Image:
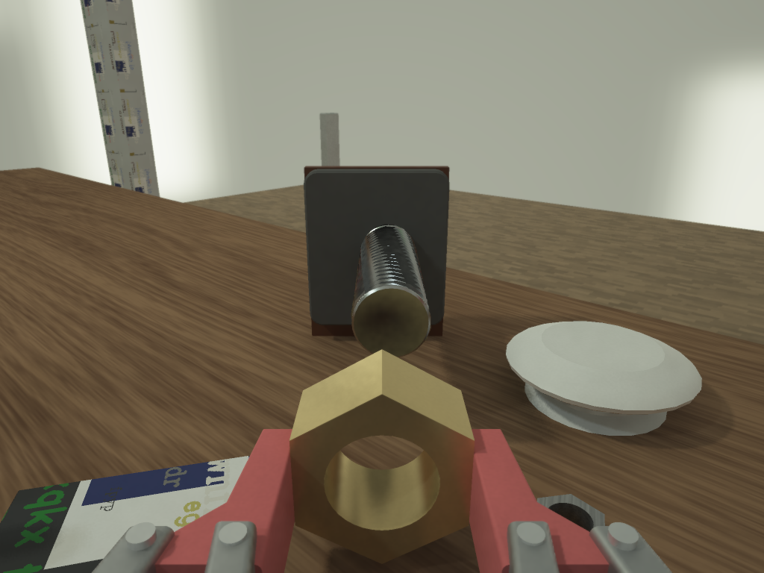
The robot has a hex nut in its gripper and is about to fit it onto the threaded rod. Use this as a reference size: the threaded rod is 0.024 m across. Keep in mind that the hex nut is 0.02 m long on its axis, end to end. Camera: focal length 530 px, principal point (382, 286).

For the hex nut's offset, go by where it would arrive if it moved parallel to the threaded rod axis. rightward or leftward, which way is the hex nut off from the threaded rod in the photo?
leftward

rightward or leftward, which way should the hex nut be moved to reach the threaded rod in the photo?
rightward

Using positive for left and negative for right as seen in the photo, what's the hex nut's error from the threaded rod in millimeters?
+3.0 mm

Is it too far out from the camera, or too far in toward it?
Too far out from the camera, 16.4 mm.
